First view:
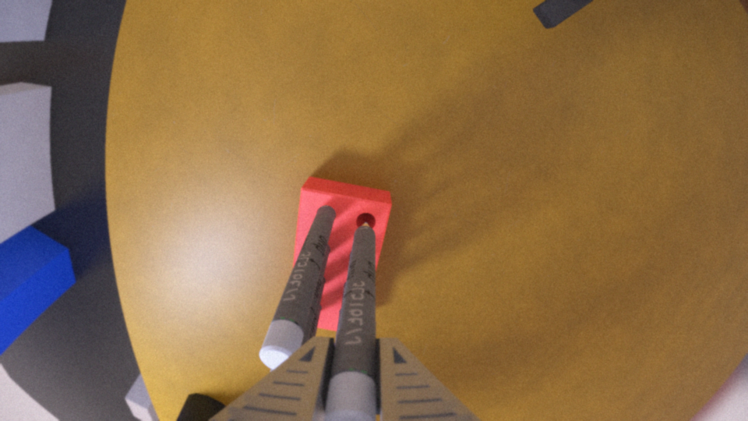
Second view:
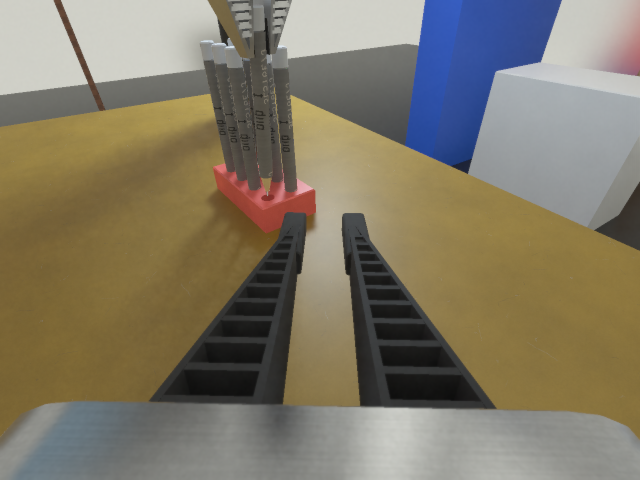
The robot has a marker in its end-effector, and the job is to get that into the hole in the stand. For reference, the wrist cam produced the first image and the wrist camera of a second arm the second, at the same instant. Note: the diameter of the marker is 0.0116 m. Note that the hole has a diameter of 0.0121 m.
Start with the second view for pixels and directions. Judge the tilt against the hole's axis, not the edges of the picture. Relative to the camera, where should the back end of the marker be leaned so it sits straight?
Away from the camera
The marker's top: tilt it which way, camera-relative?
Away from the camera.
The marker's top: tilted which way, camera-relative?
Toward the camera.
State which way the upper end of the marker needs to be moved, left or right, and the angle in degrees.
Left, 3.3 degrees
